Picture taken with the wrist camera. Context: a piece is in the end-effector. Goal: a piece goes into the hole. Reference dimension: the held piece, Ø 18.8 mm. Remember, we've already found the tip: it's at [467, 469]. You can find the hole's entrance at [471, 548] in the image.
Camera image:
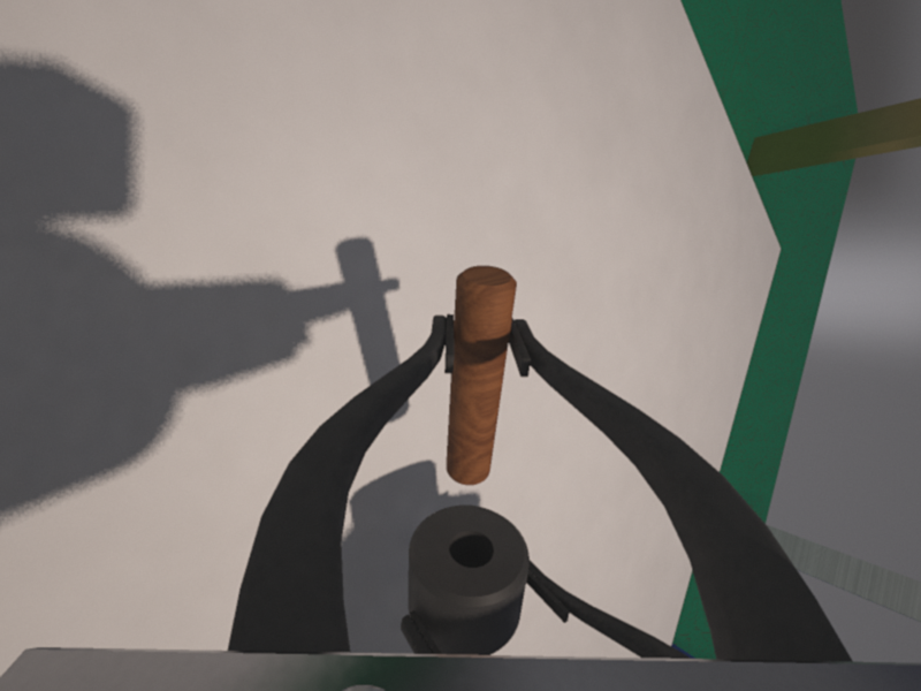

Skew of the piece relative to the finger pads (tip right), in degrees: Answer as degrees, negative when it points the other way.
0
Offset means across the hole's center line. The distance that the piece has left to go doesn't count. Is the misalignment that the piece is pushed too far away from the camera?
Yes
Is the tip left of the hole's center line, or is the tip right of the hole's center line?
Left
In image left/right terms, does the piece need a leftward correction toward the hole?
No
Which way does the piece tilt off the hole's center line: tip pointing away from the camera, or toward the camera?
Away
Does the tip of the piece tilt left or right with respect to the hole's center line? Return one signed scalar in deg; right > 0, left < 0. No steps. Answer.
-1
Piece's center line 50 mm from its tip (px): [477, 376]
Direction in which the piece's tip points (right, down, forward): [-0.06, 0.83, 0.55]
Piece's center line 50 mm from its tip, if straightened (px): [476, 362]
